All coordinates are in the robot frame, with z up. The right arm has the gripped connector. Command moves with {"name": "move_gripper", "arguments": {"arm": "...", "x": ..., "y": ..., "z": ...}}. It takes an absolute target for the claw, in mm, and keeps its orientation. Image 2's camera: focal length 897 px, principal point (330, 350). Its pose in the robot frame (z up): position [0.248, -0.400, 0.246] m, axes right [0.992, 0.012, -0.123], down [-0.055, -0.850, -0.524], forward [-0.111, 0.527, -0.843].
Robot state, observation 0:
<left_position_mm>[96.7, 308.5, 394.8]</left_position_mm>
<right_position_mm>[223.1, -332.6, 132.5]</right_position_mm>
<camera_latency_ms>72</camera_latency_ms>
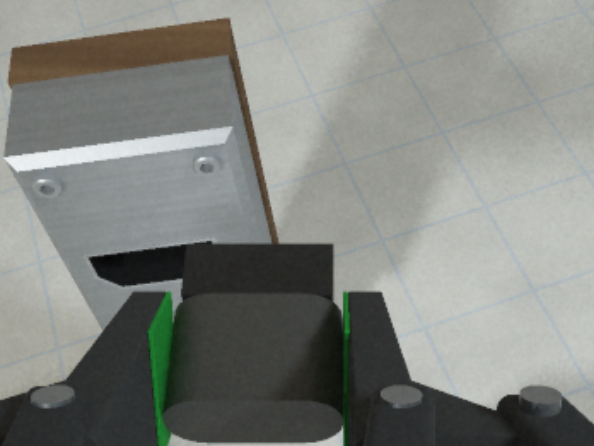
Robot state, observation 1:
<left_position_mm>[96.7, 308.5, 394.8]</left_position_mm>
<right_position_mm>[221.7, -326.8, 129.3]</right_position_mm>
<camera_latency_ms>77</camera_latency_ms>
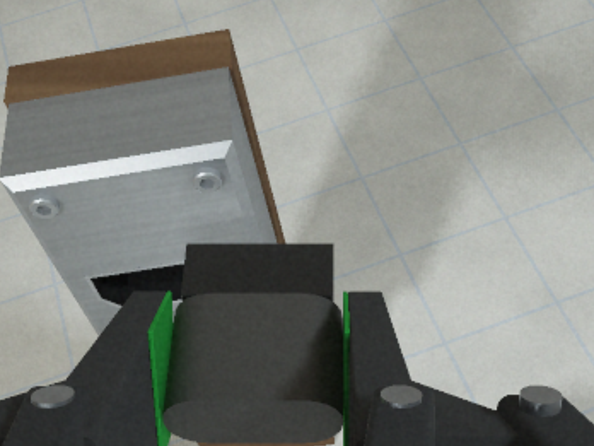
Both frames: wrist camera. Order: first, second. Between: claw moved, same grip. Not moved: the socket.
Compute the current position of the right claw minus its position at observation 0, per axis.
[-1.4, 5.8, -3.2]

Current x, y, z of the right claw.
[221.7, -326.8, 129.3]
